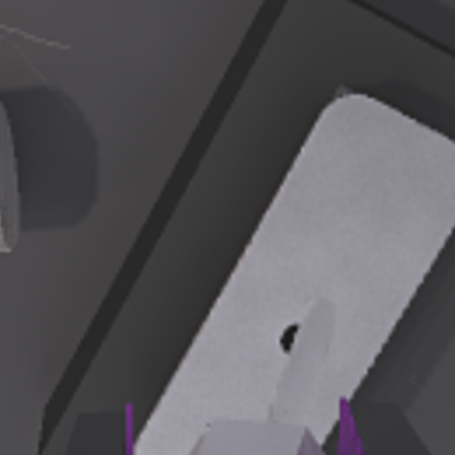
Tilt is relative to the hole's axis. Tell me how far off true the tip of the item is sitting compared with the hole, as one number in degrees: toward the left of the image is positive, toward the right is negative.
-18°

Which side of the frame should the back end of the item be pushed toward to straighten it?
Right

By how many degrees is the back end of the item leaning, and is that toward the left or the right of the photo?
18°, toward the left.

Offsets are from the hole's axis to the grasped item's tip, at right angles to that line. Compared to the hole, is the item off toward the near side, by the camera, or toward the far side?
Toward the near side, 22.2 mm.

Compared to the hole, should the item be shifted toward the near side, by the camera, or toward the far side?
Toward the far side, 22.2 mm.

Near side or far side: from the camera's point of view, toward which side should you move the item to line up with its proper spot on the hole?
Far side

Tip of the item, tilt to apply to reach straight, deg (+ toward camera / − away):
-2°

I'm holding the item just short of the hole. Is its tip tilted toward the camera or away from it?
Toward the camera.

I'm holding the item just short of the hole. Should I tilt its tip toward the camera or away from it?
Away from the camera.
